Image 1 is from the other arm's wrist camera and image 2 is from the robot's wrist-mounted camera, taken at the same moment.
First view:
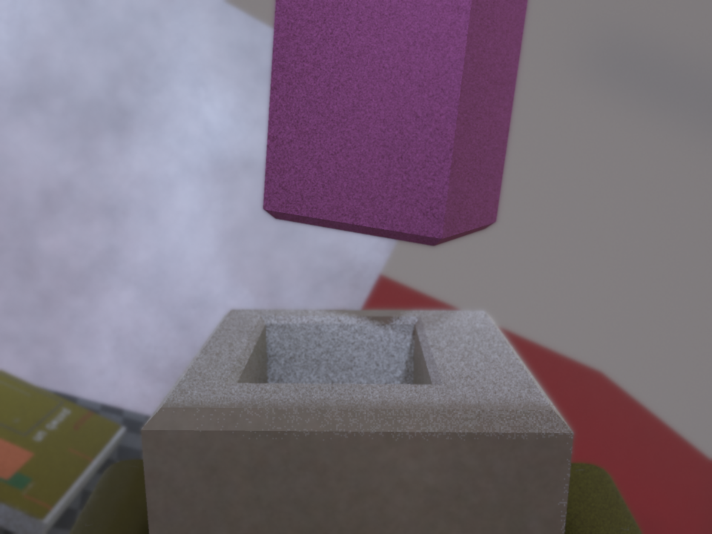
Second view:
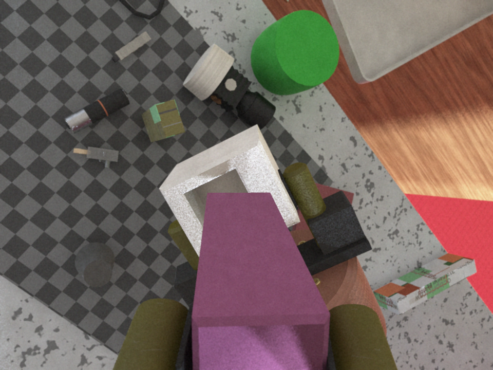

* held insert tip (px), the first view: (386, 224)
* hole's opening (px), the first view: (337, 344)
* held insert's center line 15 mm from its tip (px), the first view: (398, 110)
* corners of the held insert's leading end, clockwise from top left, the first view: (275, 219), (353, 209), (485, 229), (433, 246)
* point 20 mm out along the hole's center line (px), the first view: (337, 209)
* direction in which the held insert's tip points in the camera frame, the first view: [-0.09, 0.98, 0.20]
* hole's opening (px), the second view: (222, 206)
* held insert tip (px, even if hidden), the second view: (238, 221)
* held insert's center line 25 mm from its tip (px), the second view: (242, 245)
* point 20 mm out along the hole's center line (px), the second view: (219, 224)
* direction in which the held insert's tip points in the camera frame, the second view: [-0.06, -0.22, 0.97]
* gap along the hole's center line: 18 mm
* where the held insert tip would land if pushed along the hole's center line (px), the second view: (239, 206)
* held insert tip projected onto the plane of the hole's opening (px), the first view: (384, 352)
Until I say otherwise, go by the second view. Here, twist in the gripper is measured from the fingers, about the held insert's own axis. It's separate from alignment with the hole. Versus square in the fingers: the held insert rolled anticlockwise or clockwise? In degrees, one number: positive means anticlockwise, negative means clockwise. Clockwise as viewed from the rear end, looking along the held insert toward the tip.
0
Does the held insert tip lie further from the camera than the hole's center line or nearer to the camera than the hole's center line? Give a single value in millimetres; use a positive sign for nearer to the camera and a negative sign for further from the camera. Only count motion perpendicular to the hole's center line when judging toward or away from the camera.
1
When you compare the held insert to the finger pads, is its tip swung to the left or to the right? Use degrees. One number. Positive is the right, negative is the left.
-6
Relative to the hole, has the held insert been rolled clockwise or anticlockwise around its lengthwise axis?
clockwise
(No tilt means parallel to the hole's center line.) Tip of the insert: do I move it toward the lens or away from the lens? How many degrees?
Toward the lens, 4°
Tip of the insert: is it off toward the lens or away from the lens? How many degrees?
Away from the lens, 4°
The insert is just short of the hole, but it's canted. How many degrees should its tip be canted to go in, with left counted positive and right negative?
-4°
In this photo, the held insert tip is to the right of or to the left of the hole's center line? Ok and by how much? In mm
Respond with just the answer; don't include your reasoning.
right, 7 mm
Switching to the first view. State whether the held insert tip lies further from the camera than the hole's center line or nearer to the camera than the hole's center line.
nearer
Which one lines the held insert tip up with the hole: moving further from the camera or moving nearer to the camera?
further
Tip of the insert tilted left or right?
Left
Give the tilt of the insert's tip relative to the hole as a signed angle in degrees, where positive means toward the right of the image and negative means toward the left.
-5°
